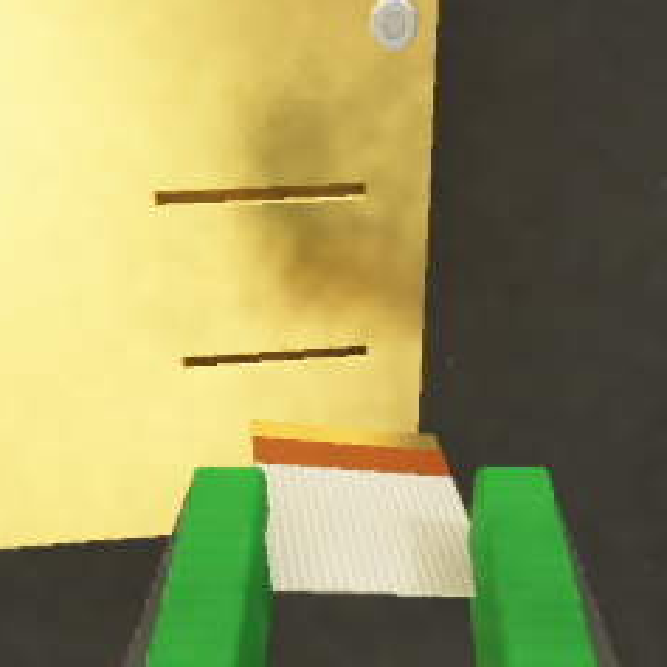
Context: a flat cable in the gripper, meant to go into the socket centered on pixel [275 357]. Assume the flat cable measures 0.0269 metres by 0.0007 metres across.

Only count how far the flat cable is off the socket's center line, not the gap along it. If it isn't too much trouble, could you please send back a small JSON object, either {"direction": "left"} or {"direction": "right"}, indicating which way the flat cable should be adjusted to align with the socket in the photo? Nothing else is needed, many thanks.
{"direction": "left"}
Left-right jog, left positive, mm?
8.6 mm
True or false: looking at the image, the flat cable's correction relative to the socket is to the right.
False
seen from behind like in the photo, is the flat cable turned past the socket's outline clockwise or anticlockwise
clockwise
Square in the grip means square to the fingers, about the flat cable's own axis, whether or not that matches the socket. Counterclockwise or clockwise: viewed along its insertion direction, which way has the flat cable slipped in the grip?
It has slipped clockwise in the grip.
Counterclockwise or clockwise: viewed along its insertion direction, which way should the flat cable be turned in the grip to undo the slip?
It should be turned counterclockwise in the grip.
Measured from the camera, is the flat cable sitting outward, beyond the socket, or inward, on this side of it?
Outward
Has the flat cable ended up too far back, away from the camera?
Yes
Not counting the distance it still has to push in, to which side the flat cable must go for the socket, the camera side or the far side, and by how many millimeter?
To the camera side, 2.7 mm.
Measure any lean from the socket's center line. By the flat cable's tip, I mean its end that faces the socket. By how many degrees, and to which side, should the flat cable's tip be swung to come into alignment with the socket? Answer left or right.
3 degrees, right
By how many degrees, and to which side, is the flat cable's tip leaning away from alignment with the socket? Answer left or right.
3 degrees, left
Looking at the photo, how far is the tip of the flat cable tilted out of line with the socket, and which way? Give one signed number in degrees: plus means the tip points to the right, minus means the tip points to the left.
-3°
